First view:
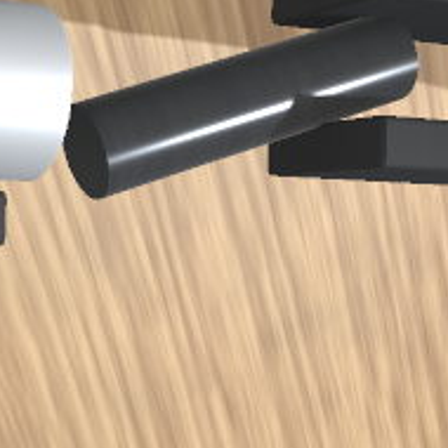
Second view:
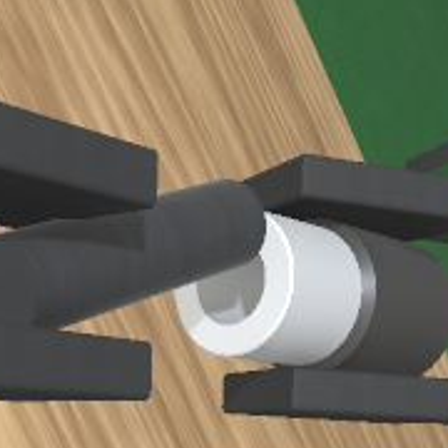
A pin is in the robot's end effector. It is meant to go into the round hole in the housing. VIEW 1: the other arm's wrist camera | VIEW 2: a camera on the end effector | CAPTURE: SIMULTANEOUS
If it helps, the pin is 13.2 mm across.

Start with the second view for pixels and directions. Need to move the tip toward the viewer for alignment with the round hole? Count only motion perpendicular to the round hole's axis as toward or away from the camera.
No
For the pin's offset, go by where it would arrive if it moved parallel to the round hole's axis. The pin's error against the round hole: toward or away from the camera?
Toward
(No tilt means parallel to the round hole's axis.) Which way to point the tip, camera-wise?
Toward the camera.
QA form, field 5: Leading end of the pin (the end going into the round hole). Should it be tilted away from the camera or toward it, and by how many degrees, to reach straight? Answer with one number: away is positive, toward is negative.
-8°
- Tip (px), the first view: (84, 152)
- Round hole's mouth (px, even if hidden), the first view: (35, 93)
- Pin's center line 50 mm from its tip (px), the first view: (385, 57)
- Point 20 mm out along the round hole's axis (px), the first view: (164, 104)
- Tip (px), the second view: (228, 223)
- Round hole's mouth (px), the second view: (230, 281)
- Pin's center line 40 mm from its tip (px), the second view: (50, 276)
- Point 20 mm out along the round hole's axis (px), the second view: (143, 264)
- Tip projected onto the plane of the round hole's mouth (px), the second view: (251, 229)
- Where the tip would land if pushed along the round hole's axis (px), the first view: (45, 149)
